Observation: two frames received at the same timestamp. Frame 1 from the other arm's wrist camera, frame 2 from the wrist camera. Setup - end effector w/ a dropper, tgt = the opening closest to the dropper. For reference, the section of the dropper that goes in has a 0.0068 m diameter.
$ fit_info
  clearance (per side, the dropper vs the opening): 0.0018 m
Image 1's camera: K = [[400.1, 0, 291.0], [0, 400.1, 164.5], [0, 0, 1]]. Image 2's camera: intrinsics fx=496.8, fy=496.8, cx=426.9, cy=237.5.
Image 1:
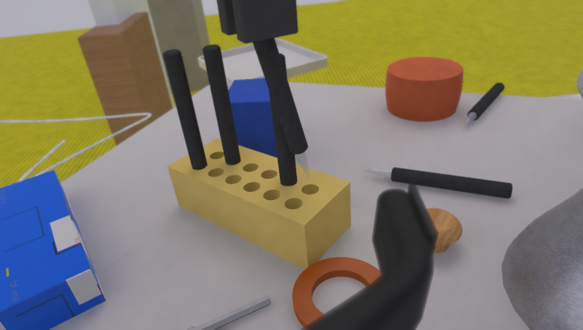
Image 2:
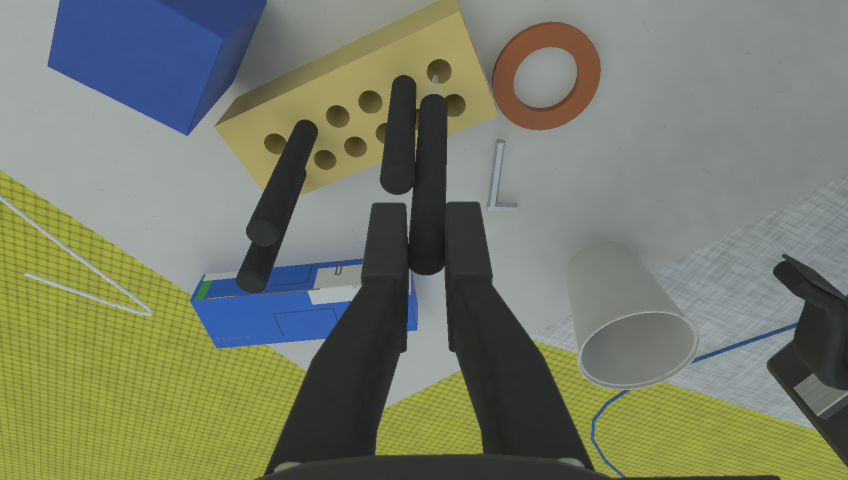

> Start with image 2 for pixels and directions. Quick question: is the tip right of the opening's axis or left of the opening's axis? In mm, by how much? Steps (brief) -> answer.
Tip at (435, 76), opening at (439, 71)
Gap along the axis ≈ 6.7 mm
Pushed straight in, it lands at (435, 70)
Its miss has a component of 4.0 px left
Scale that way ≈ 2.46 px/mm
Offset = 4.0 / 2.46 = 1.6 mm
Answer: Left, 1.6 mm
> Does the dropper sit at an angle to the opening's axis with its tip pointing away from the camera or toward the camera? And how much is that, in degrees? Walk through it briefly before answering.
Tip at (435, 76)
50 mm back along its center line: (431, 156)
If it were straight, that would be at (439, 130)
The difference has a component of 26.1 px away from the camera
At about 2.82 px/mm, that's 26.1 / 2.82 = 9.3 mm
Its back end leans asin(9.3 / 50) = 11° that way, so its tip points toward the camera
Answer: Toward, 11 degrees
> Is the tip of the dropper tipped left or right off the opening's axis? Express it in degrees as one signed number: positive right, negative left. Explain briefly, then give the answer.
Tip at (435, 76)
50 mm back along its center line: (431, 156)
If it were straight, that would be at (439, 130)
The difference has a component of 10.0 px left
At about 3.1 px/mm, that's 10.0 / 3.1 = 3.2 mm
Its back end leans asin(3.2 / 50) = 4° that way, so its tip points right
Answer: 4
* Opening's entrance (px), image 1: (310, 189)
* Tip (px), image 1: (308, 178)
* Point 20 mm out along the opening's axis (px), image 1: (307, 159)
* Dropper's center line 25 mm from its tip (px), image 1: (297, 142)
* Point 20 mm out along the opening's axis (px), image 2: (440, 89)
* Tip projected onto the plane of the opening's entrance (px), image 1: (309, 187)
